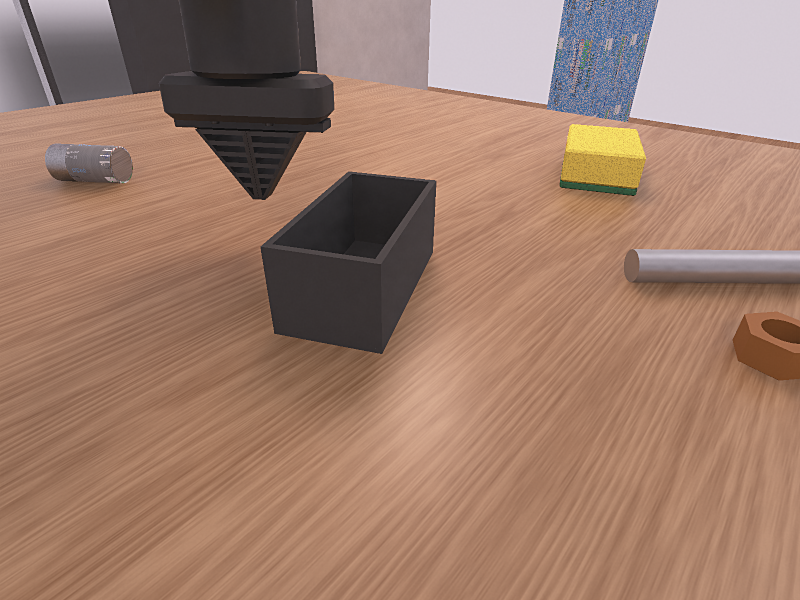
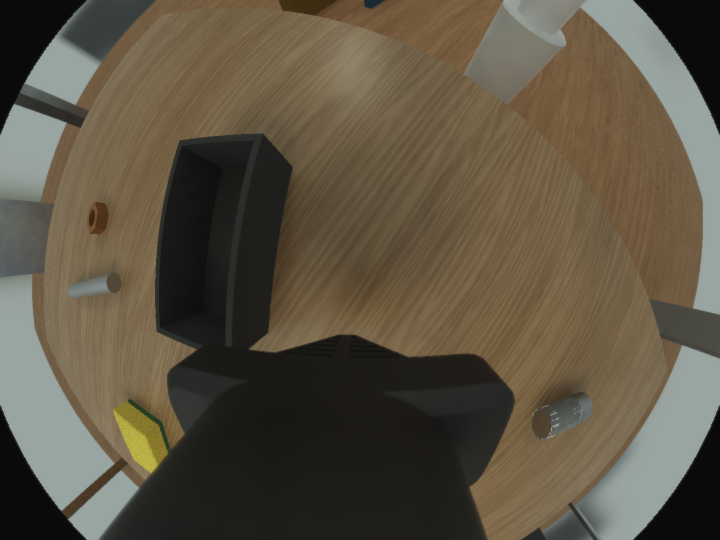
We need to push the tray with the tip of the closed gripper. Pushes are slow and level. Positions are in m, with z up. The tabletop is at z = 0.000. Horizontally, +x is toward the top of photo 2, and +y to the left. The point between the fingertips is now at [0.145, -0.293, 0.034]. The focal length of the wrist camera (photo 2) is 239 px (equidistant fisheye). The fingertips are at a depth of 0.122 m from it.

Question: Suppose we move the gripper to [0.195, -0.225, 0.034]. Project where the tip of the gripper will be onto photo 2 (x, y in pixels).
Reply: [227, 252]

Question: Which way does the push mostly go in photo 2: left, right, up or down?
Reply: left

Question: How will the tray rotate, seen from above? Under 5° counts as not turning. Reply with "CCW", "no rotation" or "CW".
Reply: no rotation

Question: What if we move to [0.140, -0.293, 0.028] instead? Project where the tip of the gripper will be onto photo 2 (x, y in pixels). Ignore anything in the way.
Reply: [348, 350]

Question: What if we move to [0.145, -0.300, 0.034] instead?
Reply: [359, 345]

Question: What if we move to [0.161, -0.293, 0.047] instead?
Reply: [344, 325]

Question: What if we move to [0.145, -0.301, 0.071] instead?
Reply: [360, 381]

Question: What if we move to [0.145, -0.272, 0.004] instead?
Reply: [318, 327]
